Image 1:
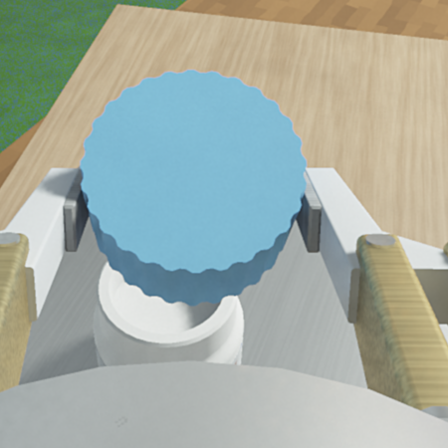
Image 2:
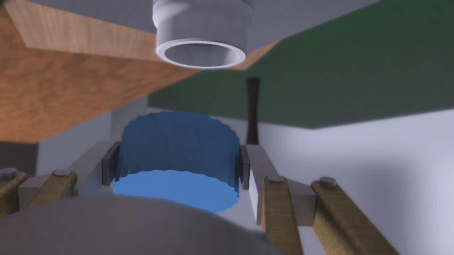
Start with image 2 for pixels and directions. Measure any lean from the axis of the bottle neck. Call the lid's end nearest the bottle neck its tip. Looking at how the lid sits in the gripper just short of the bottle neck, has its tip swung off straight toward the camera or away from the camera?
Its tip has swung 21° away from the camera.
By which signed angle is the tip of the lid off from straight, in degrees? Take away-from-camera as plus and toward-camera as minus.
+21°
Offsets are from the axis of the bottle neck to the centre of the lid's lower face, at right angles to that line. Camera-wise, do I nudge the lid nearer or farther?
farther
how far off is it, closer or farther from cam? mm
closer, 7.5 mm
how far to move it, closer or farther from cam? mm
farther, 7.5 mm
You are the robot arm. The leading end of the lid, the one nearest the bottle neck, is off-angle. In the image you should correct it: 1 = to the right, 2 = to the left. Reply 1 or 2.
2
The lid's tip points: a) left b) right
b
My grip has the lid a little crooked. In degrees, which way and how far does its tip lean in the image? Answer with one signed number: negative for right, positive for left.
-2°
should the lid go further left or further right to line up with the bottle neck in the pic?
further right
